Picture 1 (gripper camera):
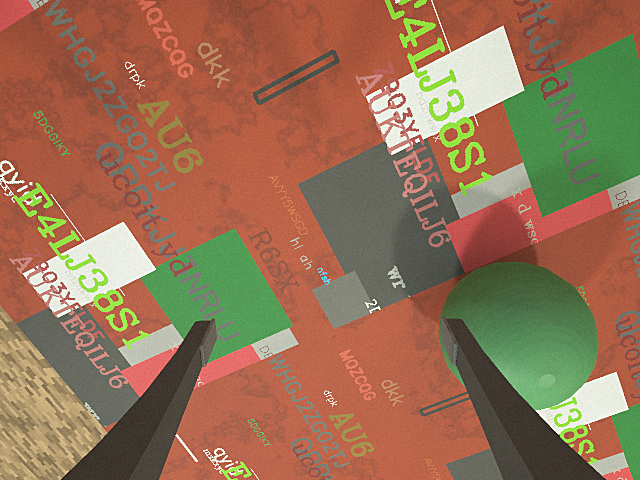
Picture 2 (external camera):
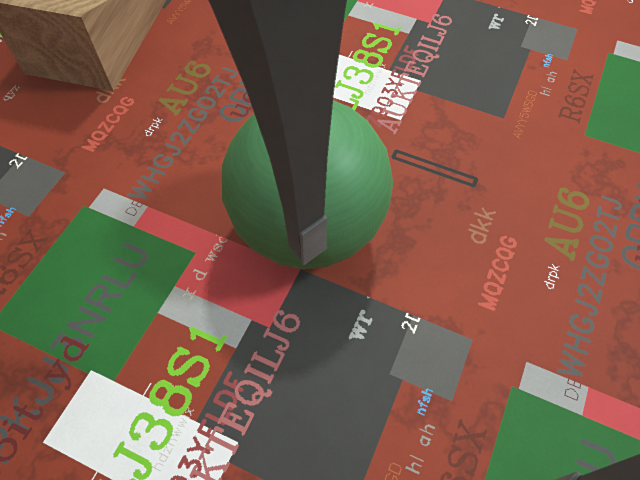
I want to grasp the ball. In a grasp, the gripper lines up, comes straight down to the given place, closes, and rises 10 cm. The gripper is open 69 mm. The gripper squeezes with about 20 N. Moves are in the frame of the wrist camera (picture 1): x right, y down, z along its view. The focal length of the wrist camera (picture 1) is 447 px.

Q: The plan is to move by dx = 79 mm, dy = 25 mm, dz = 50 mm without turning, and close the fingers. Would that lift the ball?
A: Yes
